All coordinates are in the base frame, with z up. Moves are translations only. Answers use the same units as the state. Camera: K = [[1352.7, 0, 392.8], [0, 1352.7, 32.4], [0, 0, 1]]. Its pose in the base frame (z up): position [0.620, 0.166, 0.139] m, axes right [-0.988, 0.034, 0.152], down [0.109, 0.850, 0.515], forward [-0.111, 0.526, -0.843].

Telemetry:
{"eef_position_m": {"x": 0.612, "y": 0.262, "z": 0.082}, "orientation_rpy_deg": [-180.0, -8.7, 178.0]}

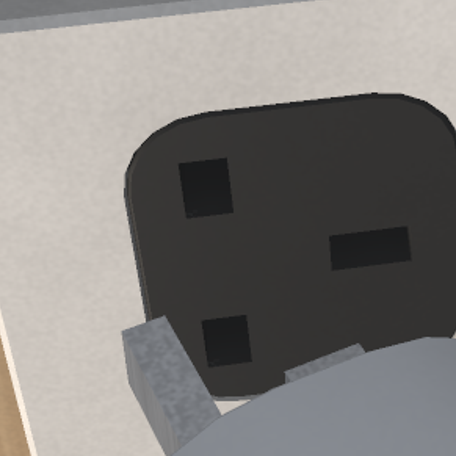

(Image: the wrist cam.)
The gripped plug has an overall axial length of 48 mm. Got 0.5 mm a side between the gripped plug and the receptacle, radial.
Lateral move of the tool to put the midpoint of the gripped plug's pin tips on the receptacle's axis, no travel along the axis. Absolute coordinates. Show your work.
Now at {"x": 0.612, "y": 0.262, "z": 0.082}
Move by {"x": -0.007, "y": 0.002, "z": 0.000}
x: 0.612 - 0.007 = 0.605
y: 0.262 + 0.002 = 0.264
z: 0.082 + 0.000 = 0.082
Answer: {"x": 0.605, "y": 0.264, "z": 0.082}
